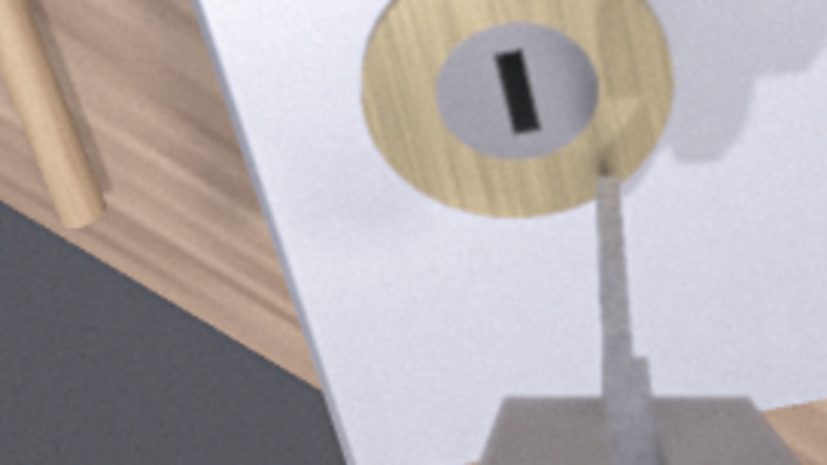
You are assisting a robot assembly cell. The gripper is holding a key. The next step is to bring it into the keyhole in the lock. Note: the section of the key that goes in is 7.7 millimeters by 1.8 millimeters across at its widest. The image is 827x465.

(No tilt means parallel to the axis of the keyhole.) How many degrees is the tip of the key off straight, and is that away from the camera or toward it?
5°, away from the camera

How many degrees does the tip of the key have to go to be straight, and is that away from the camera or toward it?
5°, toward the camera

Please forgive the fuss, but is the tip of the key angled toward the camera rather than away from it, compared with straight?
No

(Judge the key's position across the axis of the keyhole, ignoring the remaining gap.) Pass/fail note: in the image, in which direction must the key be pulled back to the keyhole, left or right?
Left

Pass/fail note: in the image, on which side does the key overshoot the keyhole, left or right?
Right

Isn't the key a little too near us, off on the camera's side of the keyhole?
No

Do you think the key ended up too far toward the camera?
No

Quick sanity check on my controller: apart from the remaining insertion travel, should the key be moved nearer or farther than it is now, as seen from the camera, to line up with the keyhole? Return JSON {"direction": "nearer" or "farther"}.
{"direction": "nearer"}

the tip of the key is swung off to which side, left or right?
right

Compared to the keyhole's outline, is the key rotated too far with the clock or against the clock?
with

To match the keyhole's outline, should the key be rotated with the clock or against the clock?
against

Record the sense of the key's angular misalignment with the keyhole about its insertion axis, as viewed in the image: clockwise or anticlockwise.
clockwise
